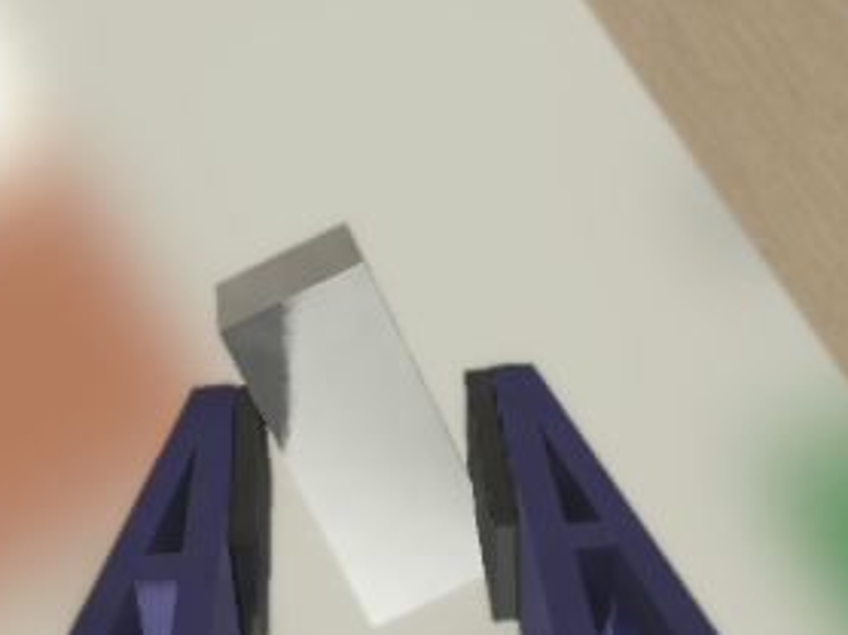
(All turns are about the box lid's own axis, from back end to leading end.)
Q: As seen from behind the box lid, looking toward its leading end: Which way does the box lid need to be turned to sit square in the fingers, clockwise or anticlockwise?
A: clockwise
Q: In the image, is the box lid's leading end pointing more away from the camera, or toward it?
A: away
